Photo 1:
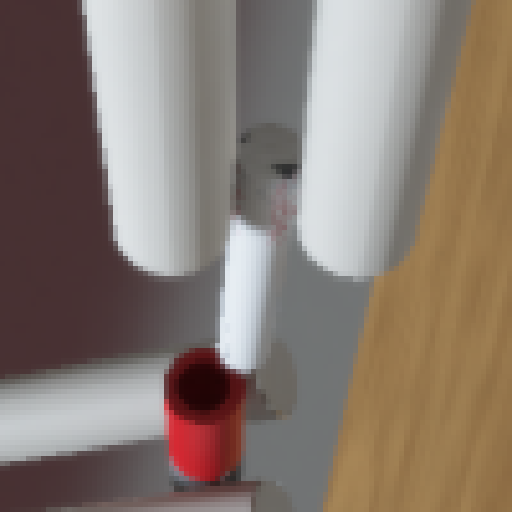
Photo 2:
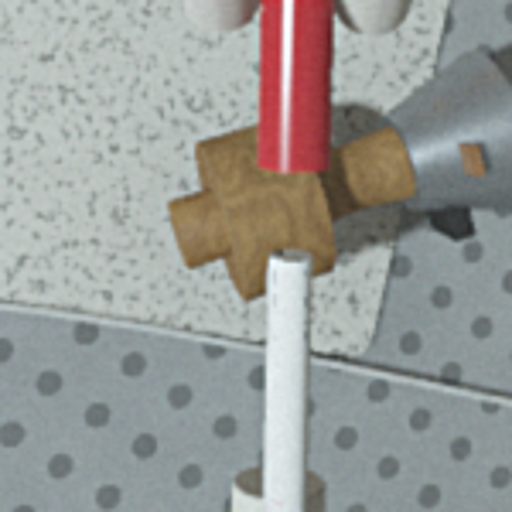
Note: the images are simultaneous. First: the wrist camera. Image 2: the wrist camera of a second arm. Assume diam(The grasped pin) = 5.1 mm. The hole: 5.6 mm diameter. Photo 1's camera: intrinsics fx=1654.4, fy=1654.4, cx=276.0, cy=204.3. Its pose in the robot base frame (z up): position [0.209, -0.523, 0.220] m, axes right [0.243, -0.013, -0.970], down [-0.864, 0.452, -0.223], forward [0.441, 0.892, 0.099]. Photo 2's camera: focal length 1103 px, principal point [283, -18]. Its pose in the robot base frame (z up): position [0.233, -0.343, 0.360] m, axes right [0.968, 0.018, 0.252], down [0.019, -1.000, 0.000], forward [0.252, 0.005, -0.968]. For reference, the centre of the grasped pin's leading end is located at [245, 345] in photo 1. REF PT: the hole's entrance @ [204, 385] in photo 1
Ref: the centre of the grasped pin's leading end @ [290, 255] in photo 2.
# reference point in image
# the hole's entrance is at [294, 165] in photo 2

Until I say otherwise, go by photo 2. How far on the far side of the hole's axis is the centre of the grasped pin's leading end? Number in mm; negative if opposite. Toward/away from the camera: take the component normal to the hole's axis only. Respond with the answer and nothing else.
+4.1
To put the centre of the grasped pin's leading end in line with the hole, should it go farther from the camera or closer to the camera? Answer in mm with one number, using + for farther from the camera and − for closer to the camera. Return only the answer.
-4.1
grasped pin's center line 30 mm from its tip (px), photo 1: [263, 207]
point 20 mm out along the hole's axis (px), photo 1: [201, 309]
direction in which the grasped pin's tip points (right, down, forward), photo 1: [-0.07, 0.45, 0.89]
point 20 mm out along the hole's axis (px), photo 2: [290, 342]
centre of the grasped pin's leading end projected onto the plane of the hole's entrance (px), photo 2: [293, 159]
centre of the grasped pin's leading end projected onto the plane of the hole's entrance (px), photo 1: [243, 386]
